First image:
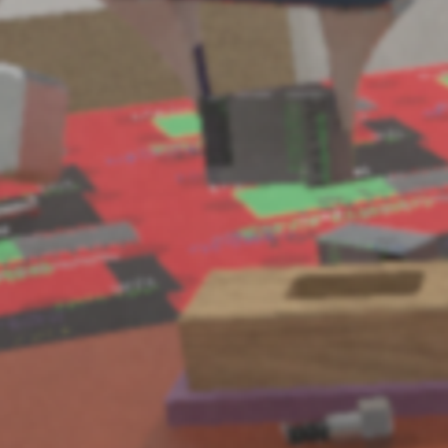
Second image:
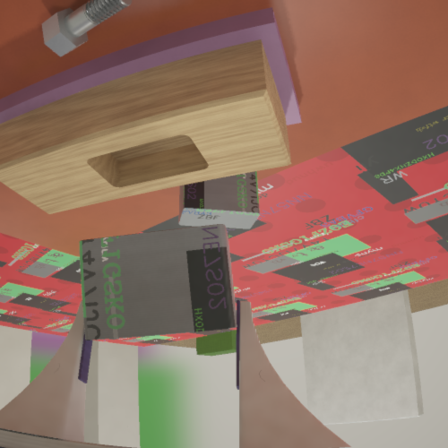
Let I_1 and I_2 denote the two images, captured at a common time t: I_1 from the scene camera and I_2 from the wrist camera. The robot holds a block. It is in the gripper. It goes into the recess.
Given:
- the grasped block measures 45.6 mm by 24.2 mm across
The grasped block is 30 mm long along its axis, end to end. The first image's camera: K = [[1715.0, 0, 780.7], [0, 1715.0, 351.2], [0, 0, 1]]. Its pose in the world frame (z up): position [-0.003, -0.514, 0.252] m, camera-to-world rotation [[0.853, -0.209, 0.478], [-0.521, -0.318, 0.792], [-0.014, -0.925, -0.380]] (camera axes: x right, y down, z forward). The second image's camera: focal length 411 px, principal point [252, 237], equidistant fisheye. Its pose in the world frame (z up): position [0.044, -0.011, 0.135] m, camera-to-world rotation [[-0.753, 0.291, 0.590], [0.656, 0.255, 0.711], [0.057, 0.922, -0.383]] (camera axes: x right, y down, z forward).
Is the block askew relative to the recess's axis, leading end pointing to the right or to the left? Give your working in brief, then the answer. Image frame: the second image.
Leading end at [156, 239]
30 mm back along its center line: [165, 333]
If it were straight, that would be at [155, 332]
The difference has a component of 10.6 px to the right
At about 3.25 px/mm, that's 10.6 / 3.25 = 3.3 mm
Its tail end leans asin(3.3 / 30) = 6° that way, so its leading end points to the left
Answer: Left
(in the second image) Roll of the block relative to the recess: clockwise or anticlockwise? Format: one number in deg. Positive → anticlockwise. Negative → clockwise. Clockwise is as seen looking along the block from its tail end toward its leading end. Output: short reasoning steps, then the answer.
Across its leading end, its midline runs from [90, 247] to [226, 231]
Matched to the recess, that would run from [98, 249] to [223, 228]
So it's rolled about 14° clockwise
Answer: -14
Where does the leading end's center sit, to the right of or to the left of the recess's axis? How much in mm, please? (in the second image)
Right, 5.1 mm
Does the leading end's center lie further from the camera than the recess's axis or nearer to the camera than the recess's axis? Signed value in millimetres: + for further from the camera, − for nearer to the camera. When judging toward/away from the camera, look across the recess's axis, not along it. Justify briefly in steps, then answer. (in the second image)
The second image: leading end at [156, 239], recess at [147, 163]
The first image: leading end at [282, 183], recess at [356, 285]
Let g be the gap along the axis, d the offset away from the second image's camera, and s the offset to the right in the second image
s ≈ 5.1 mm
In the second image it looks 24.0 mm out along the axis: 0.84 g + 0.54 d - 0.01 s = 24.0
In the first image it looks -20.7 mm across the axis (right is positive): 0.63 d - 0.78 s = -20.7
Solving: g = 45.7 mm, d = -26.5 mm
Answer: -26.5
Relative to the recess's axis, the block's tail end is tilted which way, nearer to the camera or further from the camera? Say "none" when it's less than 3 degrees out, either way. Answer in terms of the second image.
Further
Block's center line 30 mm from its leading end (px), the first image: [274, 94]
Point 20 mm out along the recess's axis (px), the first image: [350, 233]
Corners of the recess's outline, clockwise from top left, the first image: [295, 275], [427, 270], [418, 295], [281, 300]
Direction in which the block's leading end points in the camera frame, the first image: [0.04, 0.98, 0.18]
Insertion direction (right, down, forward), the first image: [0.01, 0.92, 0.38]
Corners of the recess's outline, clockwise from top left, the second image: [83, 160], [187, 133], [211, 168], [115, 188]
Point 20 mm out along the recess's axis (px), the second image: [144, 205]
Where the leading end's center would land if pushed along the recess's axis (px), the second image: [163, 126]
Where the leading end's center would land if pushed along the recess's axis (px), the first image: [298, 307]
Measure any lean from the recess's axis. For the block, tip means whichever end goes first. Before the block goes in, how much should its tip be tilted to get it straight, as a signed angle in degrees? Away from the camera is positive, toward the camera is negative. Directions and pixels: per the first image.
+12°
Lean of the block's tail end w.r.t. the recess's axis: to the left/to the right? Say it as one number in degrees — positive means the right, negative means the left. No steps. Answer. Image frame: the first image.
+2
